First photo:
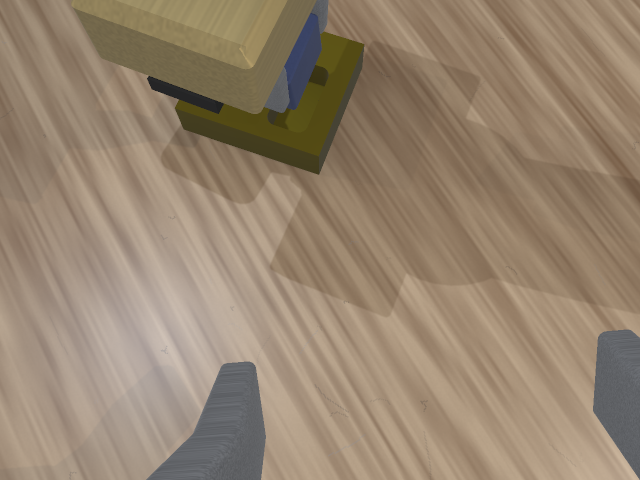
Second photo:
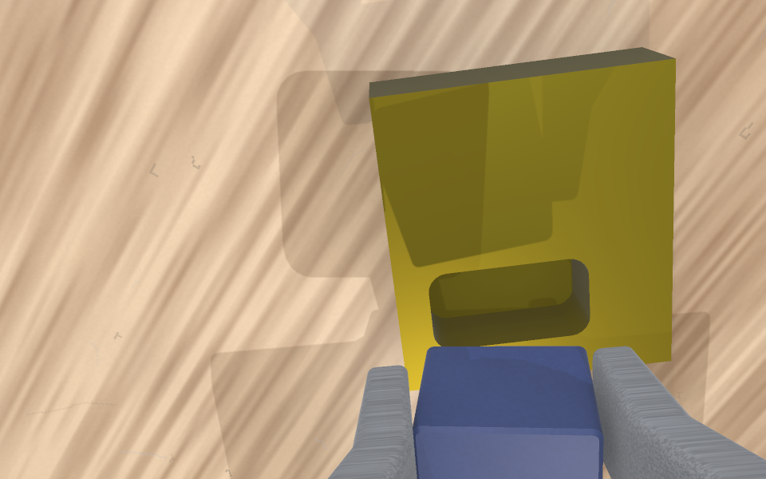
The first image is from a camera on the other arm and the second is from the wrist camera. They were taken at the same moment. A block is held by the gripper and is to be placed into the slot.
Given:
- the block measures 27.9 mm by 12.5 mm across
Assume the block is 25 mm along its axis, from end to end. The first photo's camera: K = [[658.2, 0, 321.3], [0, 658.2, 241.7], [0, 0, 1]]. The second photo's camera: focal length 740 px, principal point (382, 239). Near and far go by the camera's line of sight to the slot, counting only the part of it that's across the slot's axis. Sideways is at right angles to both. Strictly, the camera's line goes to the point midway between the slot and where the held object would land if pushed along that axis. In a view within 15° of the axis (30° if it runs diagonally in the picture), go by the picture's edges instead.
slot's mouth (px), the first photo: (298, 95)
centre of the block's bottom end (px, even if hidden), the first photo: (294, 73)
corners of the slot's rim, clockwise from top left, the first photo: (292, 57), (331, 69), (304, 135), (264, 121)
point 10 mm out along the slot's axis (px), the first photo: (297, 82)
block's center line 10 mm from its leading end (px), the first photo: (291, 62)
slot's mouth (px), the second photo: (510, 305)
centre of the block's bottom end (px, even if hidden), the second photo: (506, 374)
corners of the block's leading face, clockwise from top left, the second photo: (430, 347), (582, 347), (582, 401), (434, 400)
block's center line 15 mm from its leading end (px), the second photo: (506, 425)
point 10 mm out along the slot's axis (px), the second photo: (518, 327)
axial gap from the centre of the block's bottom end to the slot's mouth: 24.2 mm
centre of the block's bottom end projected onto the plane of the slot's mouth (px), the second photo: (486, 313)
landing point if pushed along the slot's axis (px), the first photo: (297, 106)

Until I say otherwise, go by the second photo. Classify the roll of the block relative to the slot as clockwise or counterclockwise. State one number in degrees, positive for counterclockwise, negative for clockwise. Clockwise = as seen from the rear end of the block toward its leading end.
-2

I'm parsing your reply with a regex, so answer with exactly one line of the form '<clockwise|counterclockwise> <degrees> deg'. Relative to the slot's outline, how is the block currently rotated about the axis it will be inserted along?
clockwise 2 deg

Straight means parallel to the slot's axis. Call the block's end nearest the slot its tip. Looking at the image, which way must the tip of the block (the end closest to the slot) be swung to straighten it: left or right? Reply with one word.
left

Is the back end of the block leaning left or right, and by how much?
Left, 9°

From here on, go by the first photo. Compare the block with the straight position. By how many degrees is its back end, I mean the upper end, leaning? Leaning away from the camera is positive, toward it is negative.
-9°

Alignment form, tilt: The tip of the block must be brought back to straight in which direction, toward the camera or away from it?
The tip must be brought back 9° toward the camera.

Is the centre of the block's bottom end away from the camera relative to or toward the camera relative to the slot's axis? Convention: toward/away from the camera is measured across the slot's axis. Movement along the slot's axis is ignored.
toward

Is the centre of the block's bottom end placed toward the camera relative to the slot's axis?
yes
